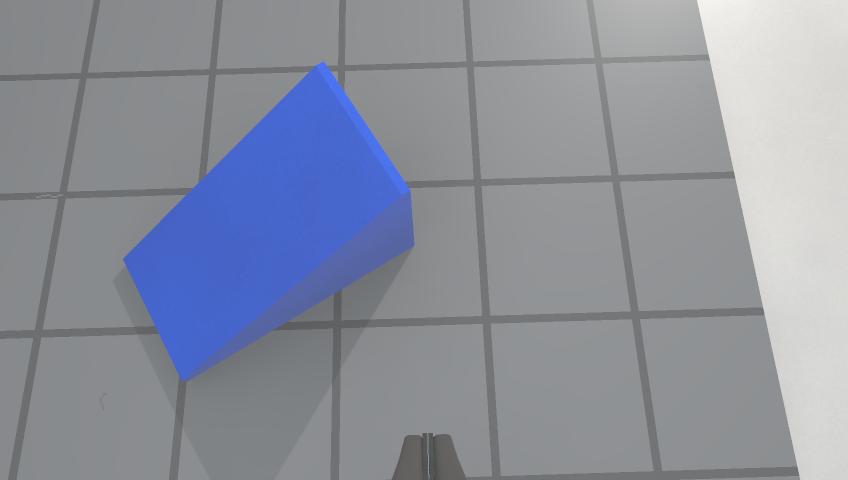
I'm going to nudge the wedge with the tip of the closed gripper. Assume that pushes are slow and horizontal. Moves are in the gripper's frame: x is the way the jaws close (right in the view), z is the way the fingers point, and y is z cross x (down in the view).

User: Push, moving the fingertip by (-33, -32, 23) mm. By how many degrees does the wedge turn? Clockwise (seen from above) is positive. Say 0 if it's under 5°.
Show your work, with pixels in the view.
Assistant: The push goes from (428, 448) to (275, 264).
In the view, it goes mostly up.
The center of mass is at (292, 219). Projected to the push's height, it's at (286, 210).
The push's line passes left of the center of mass.
Pushing up, left of the center of mass, turns it clockwise.
Answer: 16

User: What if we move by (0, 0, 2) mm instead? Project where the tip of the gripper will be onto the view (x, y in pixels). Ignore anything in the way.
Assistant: (427, 440)
